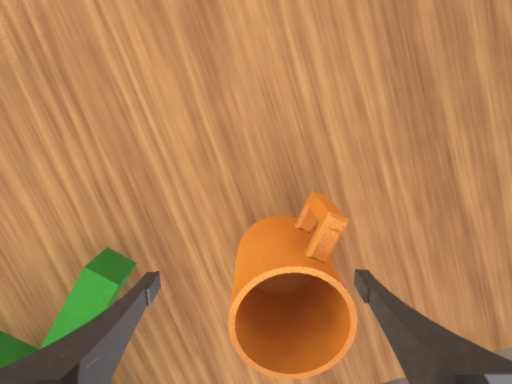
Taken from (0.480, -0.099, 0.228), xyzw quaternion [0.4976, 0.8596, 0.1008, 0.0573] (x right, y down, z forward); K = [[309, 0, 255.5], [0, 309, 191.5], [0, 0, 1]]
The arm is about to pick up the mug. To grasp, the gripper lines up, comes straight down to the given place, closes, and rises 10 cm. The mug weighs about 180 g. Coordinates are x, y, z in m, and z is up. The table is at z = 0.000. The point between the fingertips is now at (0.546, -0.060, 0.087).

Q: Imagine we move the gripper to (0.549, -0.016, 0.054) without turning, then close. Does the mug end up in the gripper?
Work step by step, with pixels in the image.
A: Open fingertips: (237, 287) and (393, 285)
Their height above the table: 0.054 m
Way in: a finger hits the mug at (233, 312).
Answer: No.
